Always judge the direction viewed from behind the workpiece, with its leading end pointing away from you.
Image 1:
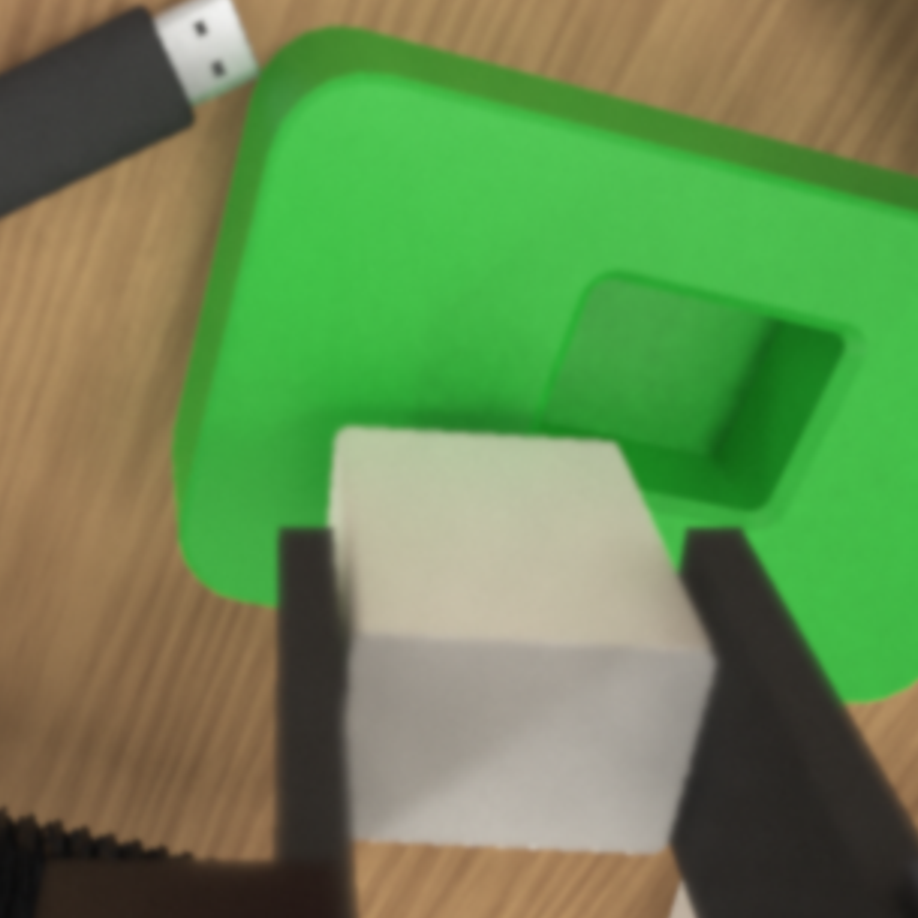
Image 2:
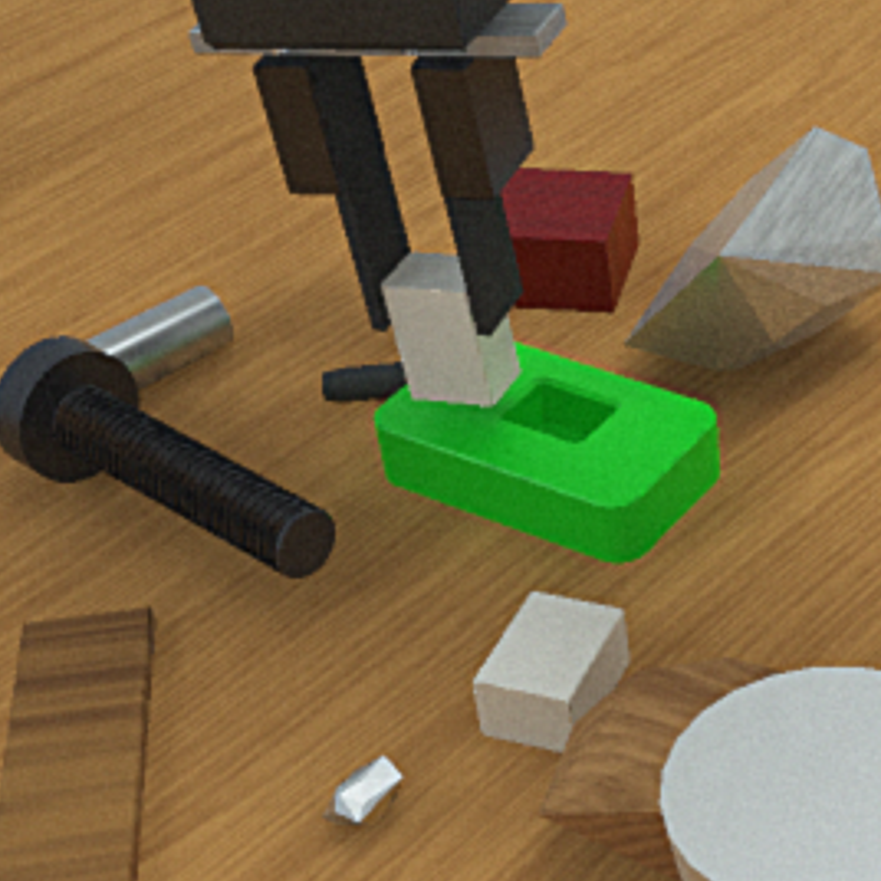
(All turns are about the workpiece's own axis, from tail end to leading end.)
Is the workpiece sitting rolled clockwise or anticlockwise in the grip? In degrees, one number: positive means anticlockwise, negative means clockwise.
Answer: -3
